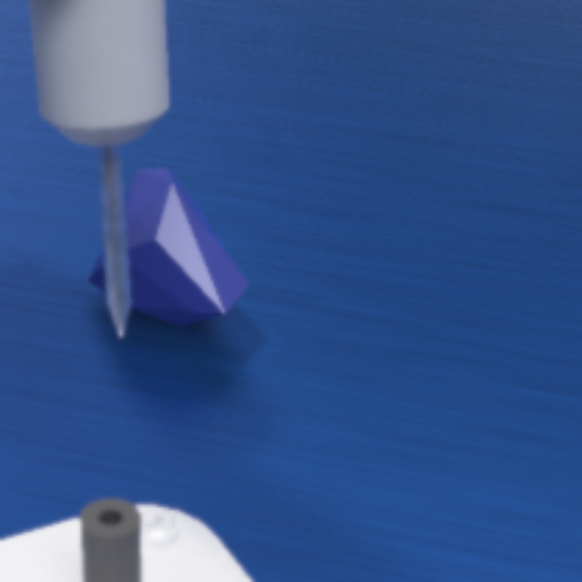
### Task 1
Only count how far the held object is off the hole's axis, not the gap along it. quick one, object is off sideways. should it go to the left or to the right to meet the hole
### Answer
to the left

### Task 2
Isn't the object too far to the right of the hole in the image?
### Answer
Yes

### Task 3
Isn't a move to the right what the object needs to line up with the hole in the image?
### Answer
No

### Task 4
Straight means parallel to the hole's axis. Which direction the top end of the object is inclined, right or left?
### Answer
It is inclined to the left.

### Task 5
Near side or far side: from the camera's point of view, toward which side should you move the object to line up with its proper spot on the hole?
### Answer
Far side

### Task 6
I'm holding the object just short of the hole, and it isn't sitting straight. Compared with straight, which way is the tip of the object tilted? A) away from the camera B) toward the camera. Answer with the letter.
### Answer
B
